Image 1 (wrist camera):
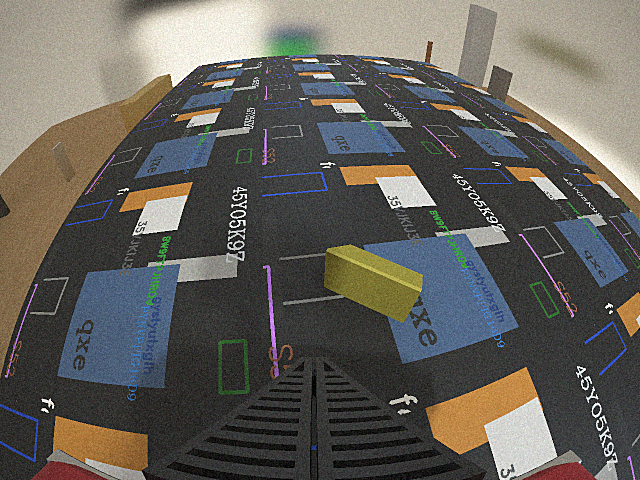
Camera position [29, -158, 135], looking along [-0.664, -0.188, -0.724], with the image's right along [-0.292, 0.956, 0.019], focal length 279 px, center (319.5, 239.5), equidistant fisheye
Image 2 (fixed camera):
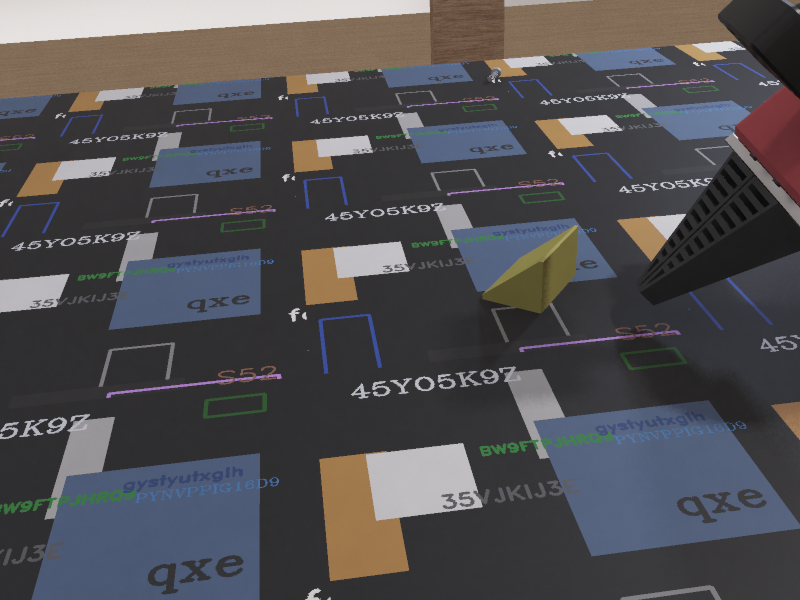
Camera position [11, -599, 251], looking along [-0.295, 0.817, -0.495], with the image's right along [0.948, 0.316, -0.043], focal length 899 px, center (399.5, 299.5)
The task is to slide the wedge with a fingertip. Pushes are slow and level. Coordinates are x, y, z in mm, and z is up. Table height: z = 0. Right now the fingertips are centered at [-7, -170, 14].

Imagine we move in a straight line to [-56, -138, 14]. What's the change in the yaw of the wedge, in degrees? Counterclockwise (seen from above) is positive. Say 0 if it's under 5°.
21

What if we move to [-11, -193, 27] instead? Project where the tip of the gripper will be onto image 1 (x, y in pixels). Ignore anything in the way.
[263, 334]

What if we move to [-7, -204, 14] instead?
[243, 344]

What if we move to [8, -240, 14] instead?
[167, 343]
